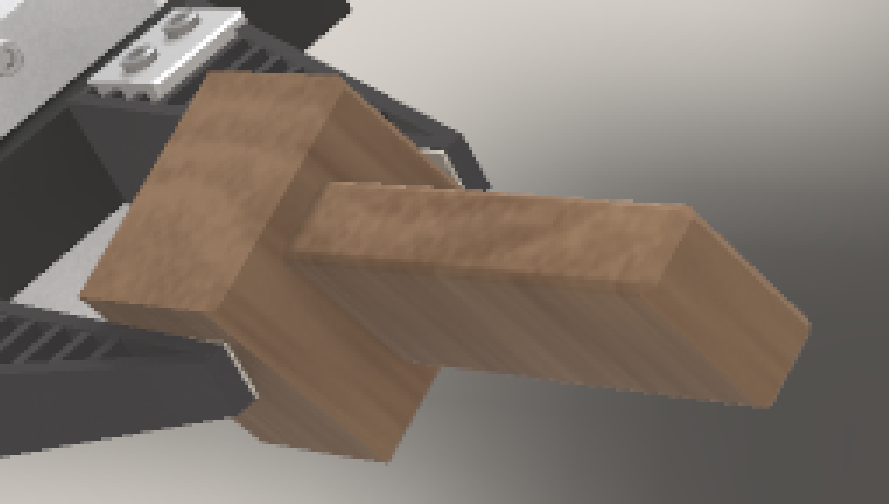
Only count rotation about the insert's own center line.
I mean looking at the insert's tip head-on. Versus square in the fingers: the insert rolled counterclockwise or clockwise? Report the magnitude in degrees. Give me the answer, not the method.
Counterclockwise, 20°

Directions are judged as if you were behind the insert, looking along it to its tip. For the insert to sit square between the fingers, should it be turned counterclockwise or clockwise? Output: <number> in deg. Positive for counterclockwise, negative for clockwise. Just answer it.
+20
